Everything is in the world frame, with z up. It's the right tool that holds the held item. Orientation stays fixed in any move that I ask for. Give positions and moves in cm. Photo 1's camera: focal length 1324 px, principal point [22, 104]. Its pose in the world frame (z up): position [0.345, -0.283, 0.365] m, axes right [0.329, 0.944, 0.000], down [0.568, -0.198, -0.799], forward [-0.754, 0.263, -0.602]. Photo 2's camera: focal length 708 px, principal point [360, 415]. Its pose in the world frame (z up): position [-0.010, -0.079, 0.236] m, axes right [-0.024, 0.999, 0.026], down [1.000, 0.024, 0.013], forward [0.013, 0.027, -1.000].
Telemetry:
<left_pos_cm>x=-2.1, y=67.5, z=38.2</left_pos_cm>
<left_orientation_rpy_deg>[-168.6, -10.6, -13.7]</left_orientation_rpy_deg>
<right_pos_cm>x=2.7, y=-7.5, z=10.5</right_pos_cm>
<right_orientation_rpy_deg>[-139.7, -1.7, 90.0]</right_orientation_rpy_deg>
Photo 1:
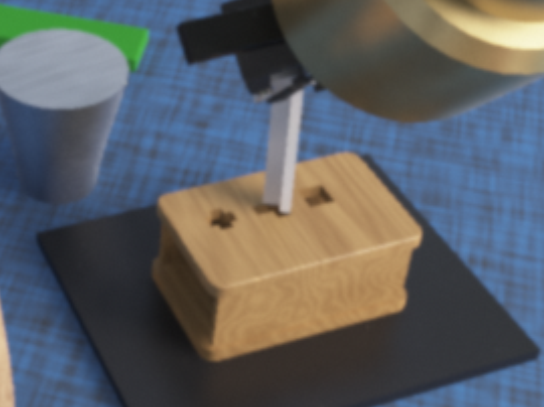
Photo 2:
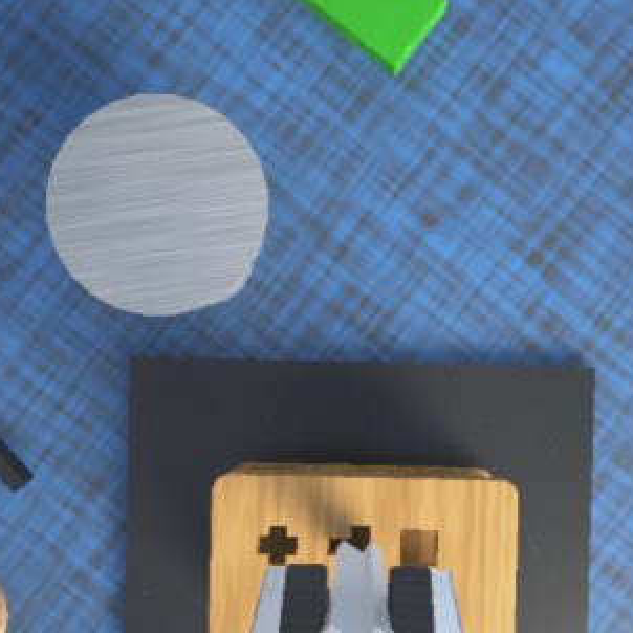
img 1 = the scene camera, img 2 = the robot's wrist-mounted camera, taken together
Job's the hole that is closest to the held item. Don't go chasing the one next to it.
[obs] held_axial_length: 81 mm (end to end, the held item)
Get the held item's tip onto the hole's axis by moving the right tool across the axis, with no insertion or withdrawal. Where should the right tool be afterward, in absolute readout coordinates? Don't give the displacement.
x=2.6, y=-7.7, z=10.5
